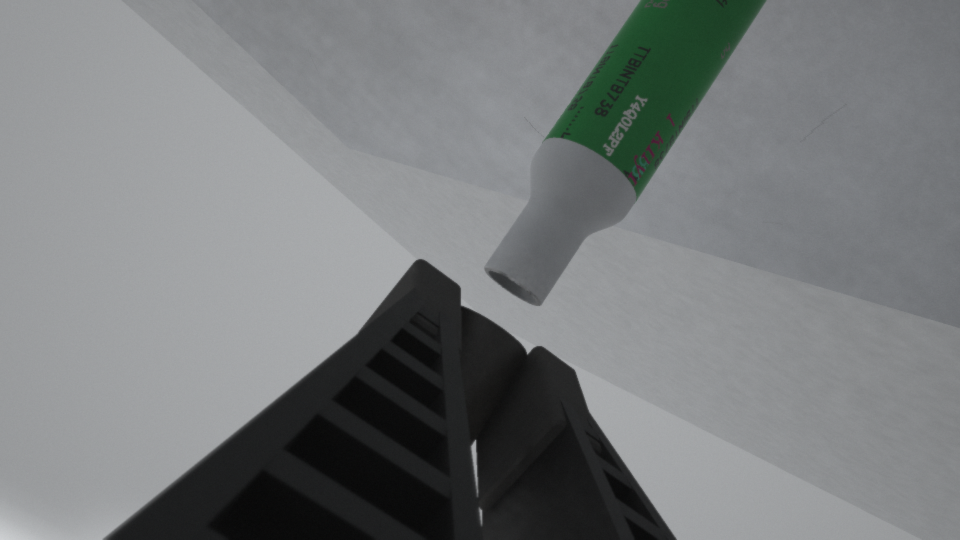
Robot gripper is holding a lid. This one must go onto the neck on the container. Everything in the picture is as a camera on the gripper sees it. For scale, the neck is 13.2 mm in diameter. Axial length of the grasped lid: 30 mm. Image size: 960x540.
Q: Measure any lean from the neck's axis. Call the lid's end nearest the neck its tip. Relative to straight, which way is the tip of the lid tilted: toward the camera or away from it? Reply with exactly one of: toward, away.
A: away
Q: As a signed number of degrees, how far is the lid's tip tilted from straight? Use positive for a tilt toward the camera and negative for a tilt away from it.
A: -5°
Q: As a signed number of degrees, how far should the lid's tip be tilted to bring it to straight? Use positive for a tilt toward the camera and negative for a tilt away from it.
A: +5°
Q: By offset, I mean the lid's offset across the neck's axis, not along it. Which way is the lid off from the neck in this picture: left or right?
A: right
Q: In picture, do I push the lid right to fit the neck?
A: No
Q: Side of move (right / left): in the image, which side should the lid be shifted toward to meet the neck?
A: Left
